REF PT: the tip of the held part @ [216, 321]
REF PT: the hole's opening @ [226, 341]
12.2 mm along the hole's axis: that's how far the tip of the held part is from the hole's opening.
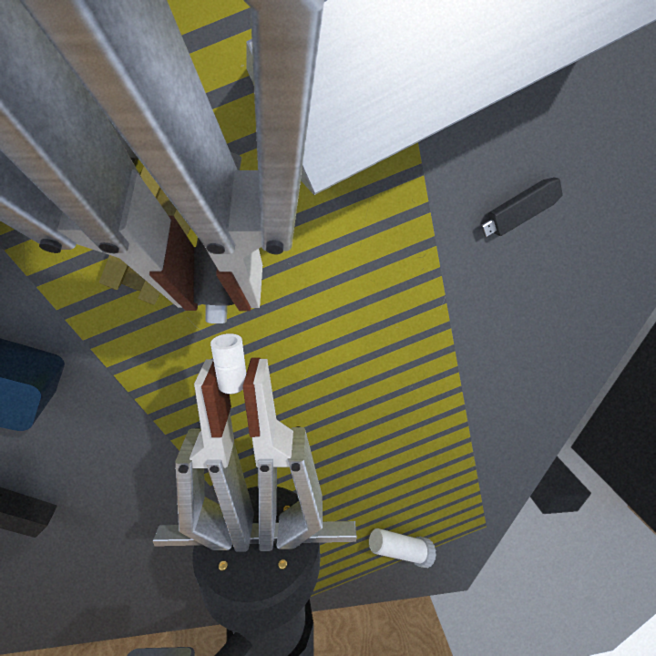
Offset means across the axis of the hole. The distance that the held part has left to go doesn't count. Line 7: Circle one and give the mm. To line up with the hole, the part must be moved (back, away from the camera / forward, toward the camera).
Back, away from the camera, 4.5 mm

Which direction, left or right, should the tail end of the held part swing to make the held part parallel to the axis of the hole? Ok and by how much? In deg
10 degrees left

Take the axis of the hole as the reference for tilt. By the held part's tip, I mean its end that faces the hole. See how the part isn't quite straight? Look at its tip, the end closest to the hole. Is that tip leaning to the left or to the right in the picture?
Left

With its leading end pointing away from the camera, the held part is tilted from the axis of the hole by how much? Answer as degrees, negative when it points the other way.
-15

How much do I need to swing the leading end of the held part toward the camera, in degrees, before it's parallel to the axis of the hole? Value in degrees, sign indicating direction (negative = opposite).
-15
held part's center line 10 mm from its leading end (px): [216, 296]
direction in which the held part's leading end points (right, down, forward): [-0.08, 0.98, 0.20]
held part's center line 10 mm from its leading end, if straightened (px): [212, 298]
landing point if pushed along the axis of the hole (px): [220, 347]
